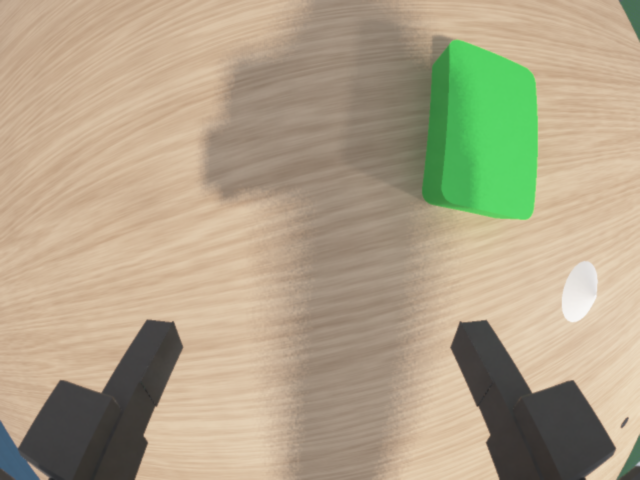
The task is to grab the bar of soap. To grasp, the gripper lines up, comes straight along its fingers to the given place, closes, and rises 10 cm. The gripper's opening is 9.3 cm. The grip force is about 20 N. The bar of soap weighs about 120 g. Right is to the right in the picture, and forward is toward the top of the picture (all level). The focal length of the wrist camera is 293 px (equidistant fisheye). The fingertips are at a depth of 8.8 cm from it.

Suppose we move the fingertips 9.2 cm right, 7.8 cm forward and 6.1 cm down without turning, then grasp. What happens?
It's held firmly, and lifts cleanly.

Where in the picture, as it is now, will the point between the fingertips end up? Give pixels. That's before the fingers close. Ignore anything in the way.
(480, 147)

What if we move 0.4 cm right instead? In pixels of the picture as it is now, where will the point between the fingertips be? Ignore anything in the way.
(329, 342)

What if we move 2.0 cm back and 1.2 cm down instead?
(317, 375)
